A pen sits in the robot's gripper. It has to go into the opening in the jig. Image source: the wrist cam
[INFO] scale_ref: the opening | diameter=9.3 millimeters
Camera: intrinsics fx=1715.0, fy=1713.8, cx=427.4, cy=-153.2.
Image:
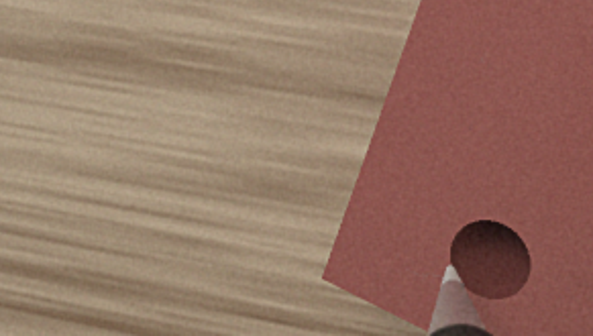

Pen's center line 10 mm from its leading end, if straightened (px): (420, 310)
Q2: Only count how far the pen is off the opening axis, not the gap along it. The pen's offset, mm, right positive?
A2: -1 mm
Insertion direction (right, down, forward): [0.31, -0.18, 0.93]
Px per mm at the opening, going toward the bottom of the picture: 8.5
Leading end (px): (450, 269)
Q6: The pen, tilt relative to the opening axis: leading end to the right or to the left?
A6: Left
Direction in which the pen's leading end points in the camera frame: [-0.03, -0.21, 0.98]
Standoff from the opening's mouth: 10 mm
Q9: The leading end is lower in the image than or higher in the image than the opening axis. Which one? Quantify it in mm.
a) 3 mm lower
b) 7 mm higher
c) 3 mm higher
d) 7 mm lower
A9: c
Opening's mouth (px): (490, 259)
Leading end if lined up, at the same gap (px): (462, 299)
